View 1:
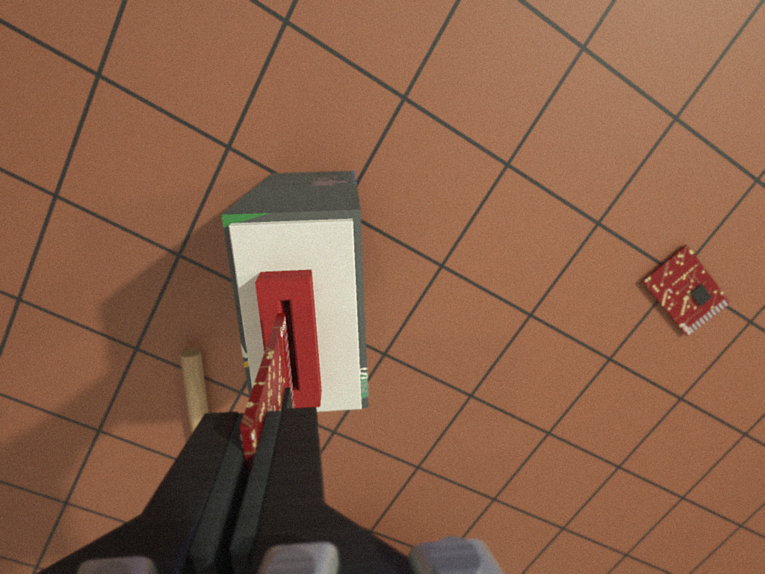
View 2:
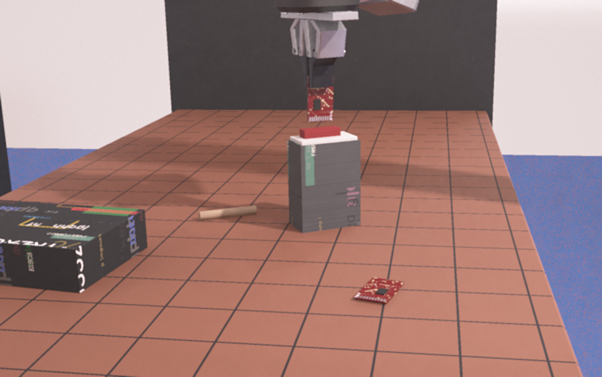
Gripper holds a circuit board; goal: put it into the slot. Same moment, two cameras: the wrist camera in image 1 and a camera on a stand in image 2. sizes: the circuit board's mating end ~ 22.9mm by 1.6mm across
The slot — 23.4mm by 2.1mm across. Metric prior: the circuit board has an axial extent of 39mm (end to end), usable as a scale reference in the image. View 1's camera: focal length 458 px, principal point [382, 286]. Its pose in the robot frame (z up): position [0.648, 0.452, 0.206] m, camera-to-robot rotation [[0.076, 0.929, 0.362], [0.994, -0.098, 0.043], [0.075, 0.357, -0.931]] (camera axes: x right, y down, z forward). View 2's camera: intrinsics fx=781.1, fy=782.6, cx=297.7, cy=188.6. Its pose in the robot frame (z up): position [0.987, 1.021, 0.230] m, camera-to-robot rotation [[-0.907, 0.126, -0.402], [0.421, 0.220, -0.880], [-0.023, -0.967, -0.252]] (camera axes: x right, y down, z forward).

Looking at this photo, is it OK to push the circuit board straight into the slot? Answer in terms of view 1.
Yes. It's lined up and straight, so push it straight in.
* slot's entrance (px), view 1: [289, 348]
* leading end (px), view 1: [286, 361]
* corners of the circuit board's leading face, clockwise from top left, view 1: [277, 312], [285, 312], [294, 405], [287, 406]
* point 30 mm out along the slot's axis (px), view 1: [269, 434]
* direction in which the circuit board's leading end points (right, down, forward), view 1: [-0.09, -0.33, 0.94]
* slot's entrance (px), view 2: [320, 128]
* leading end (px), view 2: [320, 121]
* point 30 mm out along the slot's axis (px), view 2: [319, 92]
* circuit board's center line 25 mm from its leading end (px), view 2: [320, 91]
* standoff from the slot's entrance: 6.1 mm
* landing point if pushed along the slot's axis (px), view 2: [320, 128]
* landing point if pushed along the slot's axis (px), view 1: [289, 347]

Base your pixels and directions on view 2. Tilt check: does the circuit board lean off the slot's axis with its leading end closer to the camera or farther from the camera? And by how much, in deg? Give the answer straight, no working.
0 degrees
